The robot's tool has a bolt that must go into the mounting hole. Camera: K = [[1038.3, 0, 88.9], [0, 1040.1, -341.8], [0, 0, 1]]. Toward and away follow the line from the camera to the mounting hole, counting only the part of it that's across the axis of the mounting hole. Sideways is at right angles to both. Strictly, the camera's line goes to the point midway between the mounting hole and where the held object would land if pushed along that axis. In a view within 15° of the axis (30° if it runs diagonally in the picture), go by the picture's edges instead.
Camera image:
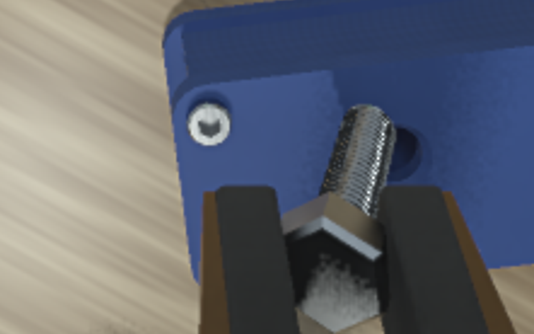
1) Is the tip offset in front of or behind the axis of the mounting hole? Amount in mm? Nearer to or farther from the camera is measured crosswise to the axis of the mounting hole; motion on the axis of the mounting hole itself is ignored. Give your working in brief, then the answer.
Tip at (368, 128), mounting hole at (394, 159)
Gap along the axis ≈ 3.8 mm
Pushed straight in, it lands at (362, 114)
Its miss has a component of 54.0 px toward the viewer
Scale that way ≈ 6.17 px/mm
Offset = 54.0 / 6.17 = 8.8 mm
So: In front, 8.8 mm
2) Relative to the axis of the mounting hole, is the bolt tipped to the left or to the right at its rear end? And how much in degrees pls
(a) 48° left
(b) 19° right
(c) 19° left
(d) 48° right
c
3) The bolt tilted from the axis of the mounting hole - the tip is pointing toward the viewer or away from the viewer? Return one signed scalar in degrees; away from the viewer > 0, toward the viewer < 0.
12
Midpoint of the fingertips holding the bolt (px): (322, 228)
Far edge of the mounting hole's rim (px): (406, 184)
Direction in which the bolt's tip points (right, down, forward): [0.38, -0.07, 0.92]
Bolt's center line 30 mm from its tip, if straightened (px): (434, 270)
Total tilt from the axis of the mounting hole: 22°
